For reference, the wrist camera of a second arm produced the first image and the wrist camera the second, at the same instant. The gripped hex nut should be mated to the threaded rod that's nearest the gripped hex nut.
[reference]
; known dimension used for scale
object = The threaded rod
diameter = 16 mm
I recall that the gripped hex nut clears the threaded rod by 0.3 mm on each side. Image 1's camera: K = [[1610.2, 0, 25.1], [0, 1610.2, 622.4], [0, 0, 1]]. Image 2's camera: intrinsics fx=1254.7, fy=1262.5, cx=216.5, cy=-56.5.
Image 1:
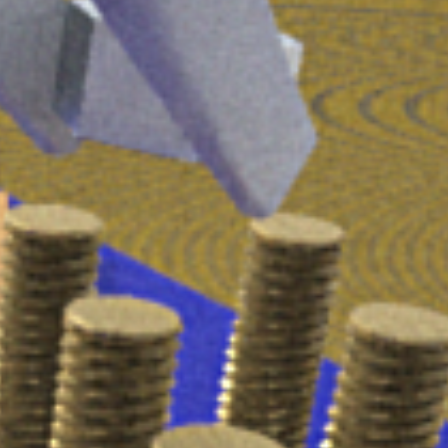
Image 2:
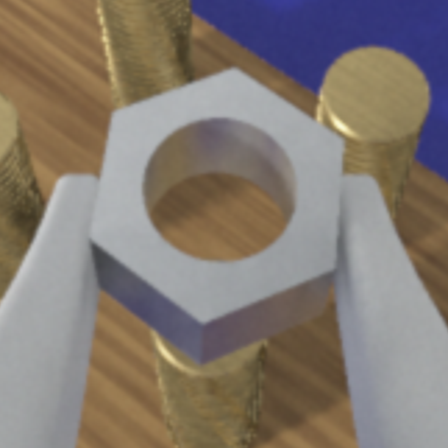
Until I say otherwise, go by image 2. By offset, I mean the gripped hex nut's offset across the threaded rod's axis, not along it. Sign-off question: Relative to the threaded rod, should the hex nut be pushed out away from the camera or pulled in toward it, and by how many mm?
In toward the camera, 1.9 mm

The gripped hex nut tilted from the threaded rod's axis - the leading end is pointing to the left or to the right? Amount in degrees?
1.7° left
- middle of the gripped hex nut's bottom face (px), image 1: [162, 135]
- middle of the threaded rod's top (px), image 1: [124, 313]
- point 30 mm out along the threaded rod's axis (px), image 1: [154, 76]
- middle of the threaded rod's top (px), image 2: [209, 315]
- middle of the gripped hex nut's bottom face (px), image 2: [216, 238]
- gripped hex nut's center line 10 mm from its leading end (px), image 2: [219, 201]
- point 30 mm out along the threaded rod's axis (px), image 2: [208, 232]
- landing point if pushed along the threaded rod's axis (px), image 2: [216, 300]
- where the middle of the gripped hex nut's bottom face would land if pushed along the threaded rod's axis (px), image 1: [138, 313]
